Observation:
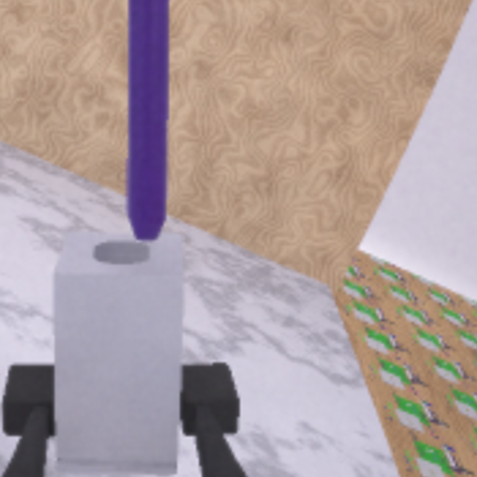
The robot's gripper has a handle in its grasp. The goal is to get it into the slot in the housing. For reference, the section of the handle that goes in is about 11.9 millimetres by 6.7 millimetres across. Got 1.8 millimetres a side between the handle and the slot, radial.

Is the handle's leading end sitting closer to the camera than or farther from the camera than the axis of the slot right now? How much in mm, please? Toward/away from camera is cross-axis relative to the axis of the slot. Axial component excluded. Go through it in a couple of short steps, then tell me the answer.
Leading end at (146,235), slot at (122,252)
Gap along the axis ≈ 4.0 mm
Pushed straight in, it lands at (145,257)
Its miss has a component of 4.8 px closer to the camera
Scale that way ≈ 1.55 px/mm
Offset = 4.8 / 1.55 = 3.1 mm
So: closer, 3.1 mm
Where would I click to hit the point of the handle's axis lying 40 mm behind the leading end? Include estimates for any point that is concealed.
(148,9)
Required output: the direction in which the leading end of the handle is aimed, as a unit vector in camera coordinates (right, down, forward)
[0.00, 0.99, 0.17]
